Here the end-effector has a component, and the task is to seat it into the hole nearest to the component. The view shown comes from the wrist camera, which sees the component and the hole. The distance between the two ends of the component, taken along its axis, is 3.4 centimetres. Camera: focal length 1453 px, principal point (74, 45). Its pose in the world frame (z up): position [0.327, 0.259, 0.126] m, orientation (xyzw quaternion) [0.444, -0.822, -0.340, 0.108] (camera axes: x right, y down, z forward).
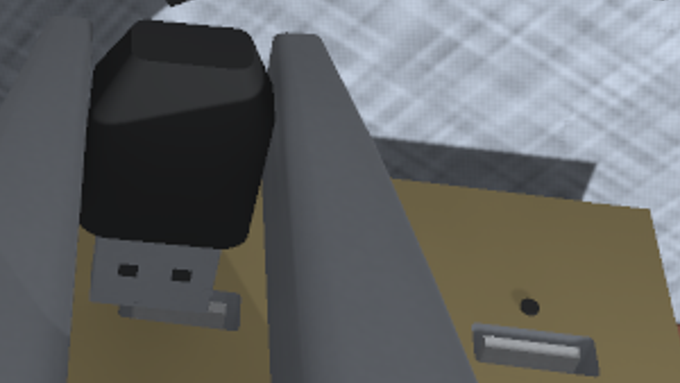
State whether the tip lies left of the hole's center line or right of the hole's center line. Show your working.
Tip at (148, 291), hole at (180, 304)
Gap along the axis ≈ 2.8 mm
Pushed straight in, it lands at (146, 309)
Its miss has a component of 32.5 px left
Scale that way ≈ 9.72 px/mm
Offset = 32.5 / 9.72 = 3.3 mm
Answer: left

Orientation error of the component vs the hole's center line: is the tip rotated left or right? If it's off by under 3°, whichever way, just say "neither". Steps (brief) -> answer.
Tip at (148, 291)
30 mm back along its center line: (186, 76)
If it were straight, that would be at (174, 75)
The difference has a component of 11.9 px right
At about 11.39 px/mm, that's 11.9 / 11.39 = 1.0 mm
Its back end leans asin(1.0 / 30) = 2° that way, so its tip points left
Answer: neither

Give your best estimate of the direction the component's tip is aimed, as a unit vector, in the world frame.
[-0.76, 0.65, 0.00]

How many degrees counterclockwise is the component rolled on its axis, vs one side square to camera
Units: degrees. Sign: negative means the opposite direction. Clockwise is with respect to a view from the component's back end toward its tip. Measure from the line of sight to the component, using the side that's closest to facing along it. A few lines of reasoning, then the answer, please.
Across its tip, its midline runs from (90, 286) to (207, 297)
Square to the camera, that would run from (90, 280) to (207, 302)
So it's rolled about 7° counterclockwise
Answer: 7

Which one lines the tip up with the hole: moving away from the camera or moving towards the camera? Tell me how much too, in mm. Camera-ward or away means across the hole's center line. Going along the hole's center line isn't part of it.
away, 1.2 mm

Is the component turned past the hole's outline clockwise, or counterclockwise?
counterclockwise

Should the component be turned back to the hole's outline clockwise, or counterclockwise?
clockwise

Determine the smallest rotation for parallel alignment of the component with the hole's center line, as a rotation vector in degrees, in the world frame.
[0, 0, 2]

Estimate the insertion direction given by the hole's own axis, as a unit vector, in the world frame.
[-0.78, 0.62, 0.00]

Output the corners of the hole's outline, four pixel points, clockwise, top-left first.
(122, 278), (241, 293), (239, 331), (117, 316)

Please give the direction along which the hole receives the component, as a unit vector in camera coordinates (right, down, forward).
[-0.04, 0.75, 0.66]

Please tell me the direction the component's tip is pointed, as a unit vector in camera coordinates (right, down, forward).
[-0.08, 0.74, 0.66]

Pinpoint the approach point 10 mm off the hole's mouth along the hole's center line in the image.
(189, 241)

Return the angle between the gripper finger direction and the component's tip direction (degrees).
90°

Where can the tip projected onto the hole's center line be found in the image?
(182, 287)
